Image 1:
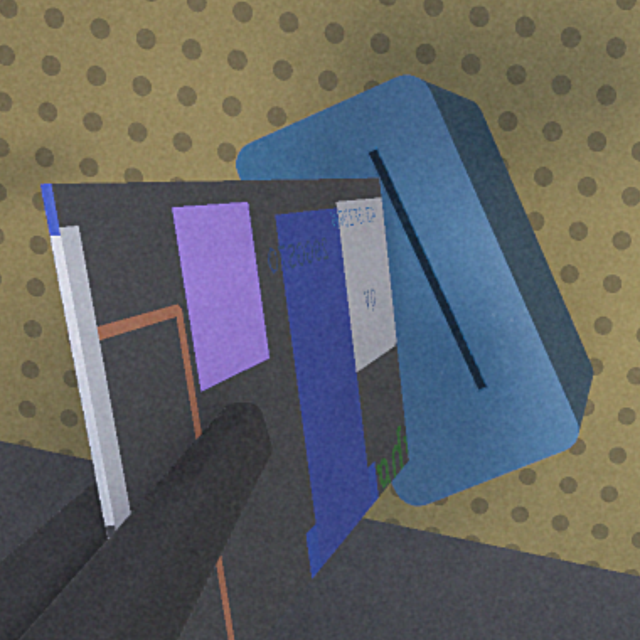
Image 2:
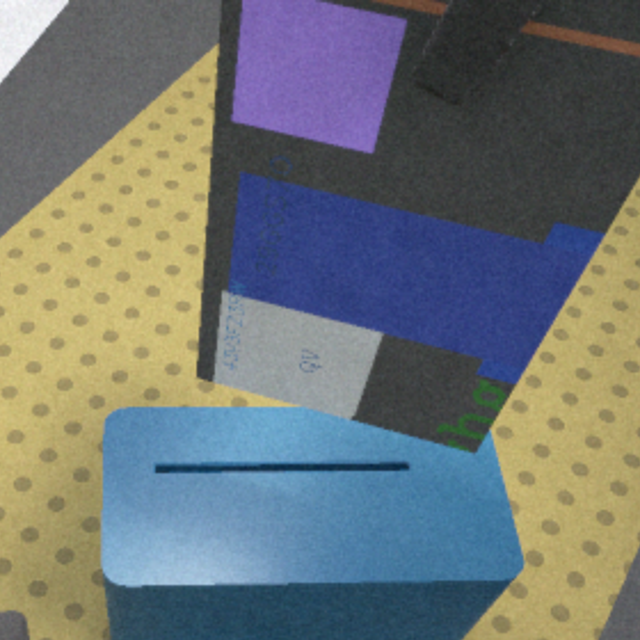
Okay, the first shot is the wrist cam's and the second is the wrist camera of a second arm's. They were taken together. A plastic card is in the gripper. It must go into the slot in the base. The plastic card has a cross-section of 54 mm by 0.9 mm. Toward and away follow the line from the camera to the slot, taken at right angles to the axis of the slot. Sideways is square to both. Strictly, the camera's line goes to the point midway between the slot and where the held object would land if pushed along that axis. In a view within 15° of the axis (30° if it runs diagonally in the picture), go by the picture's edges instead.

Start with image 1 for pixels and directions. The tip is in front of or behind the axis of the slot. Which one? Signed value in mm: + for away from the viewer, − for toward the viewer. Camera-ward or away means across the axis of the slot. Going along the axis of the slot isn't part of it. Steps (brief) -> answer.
Image 1: tip at (392, 324), slot at (428, 273)
Image 2: tip at (333, 413), slot at (283, 466)
Let g be the gap along the axis, d the offset away from image 1's camera, and s the offset downward in image 1
s ≈ 5.5 mm
In image 1 it looks 10.2 mm out along the axis: 0.28 g + 0.96 d - 0.05 s = 10.2
In image 2 it looks 11.7 mm out along the axis: 0.59 g - 0.75 d + 0.3 s = 11.7
Solving: g = 22.5 mm, d = 4.3 mm
So: 4.3
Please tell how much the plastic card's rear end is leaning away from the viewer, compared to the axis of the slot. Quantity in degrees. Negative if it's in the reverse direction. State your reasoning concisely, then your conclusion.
Tip at (392, 324)
50 mm back along its center line: (279, 392)
If it were straight, that would be at (279, 392)
The difference has a component of 0.0 px toward the viewer
At about 7.31 px/mm, that's 0.0 / 7.31 = 0.0 mm
Its rear end leans asin(0.0 / 50) = 0° that way
So: 0
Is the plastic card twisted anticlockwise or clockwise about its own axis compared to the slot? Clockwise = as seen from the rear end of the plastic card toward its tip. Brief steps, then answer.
Across its tip, its midline runs from (378, 185) to (406, 453)
Matched to the slot, that would run from (331, 196) to (450, 444)
So it's rolled about 20° clockwise
So: Clockwise
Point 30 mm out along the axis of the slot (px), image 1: (385, 293)
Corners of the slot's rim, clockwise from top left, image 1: (368, 154), (376, 151), (484, 385), (477, 388)
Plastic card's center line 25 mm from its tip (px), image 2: (363, 315)
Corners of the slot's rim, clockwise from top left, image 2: (157, 464), (406, 462), (407, 469), (157, 471)
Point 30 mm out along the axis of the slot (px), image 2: (306, 371)
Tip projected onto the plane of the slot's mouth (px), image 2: (312, 481)
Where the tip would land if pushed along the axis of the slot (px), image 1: (423, 305)
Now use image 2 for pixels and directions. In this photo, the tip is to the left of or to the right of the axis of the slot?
Right
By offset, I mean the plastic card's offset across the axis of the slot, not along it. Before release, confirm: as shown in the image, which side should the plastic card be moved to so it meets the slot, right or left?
Left
